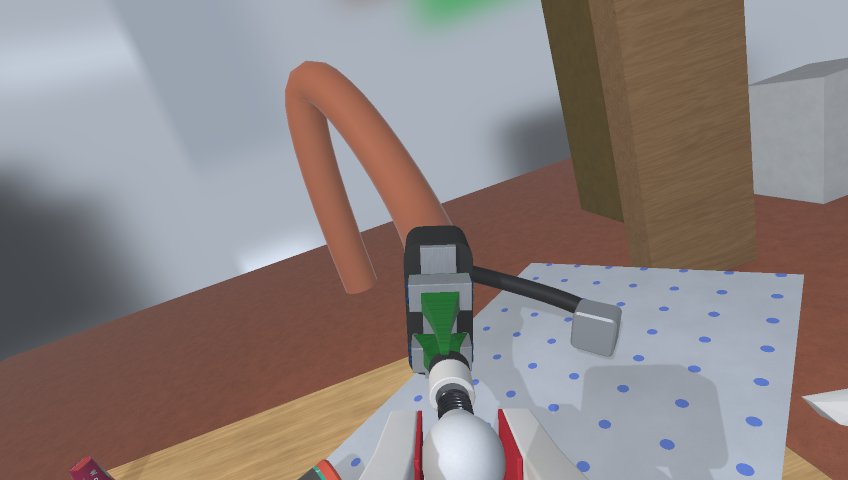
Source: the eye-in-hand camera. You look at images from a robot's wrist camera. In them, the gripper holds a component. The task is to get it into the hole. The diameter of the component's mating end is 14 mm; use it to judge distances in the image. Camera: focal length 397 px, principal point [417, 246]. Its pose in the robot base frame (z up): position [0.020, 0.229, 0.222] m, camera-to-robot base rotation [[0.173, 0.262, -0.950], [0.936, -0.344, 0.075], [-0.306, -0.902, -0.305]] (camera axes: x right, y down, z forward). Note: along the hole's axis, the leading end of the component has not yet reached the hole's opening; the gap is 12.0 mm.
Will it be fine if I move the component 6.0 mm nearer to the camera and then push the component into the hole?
No. That move goes the wrong way. Tilt the component's tail end 3 deg further from the camera, pivoting on its leading end. Move the component 6.0 mm further from the camera. Then push it straight in.

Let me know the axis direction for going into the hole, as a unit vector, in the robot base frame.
[-0.98, 0.17, -0.07]

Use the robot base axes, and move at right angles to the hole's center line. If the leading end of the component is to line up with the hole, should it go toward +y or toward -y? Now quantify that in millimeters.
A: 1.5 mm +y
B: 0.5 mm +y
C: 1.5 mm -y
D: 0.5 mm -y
C

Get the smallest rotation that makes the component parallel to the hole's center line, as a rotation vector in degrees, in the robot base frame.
[1, 2, -2]
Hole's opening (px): [452, 397]
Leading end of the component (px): [454, 403]
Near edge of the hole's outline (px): [450, 383]
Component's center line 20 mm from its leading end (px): [459, 436]
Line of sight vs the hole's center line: 36 deg
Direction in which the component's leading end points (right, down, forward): [-0.01, -0.20, 0.98]
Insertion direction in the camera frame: [0.01, -0.25, 0.97]
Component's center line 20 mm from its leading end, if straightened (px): [458, 439]
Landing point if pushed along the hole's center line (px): [451, 385]
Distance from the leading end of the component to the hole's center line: 6.0 mm
